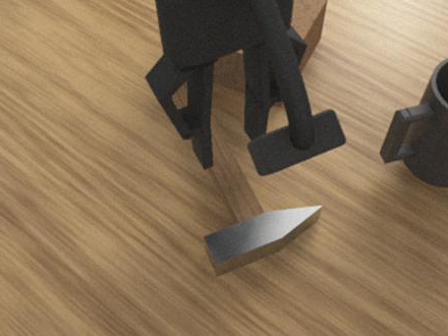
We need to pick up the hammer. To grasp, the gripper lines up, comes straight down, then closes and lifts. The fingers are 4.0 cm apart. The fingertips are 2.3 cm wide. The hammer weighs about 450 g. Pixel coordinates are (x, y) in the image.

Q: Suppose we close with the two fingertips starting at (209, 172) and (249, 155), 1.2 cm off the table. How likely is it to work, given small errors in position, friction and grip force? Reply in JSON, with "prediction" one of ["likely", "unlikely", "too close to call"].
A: {"prediction": "too close to call"}
